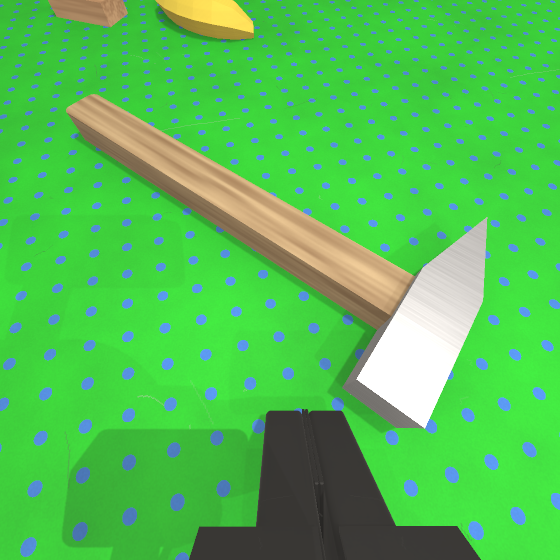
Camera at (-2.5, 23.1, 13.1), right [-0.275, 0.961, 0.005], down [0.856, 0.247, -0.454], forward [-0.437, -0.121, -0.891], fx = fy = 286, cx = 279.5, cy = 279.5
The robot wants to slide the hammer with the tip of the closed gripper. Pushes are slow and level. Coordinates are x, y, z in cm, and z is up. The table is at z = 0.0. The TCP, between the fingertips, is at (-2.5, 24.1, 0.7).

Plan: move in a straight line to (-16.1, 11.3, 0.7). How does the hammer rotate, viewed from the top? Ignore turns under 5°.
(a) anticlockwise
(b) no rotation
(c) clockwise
c

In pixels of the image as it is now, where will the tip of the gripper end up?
(160, 140)

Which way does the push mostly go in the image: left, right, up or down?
up

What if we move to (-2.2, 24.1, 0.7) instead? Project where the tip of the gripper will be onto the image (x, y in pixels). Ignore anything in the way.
(302, 443)

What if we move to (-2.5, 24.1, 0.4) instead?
(304, 433)
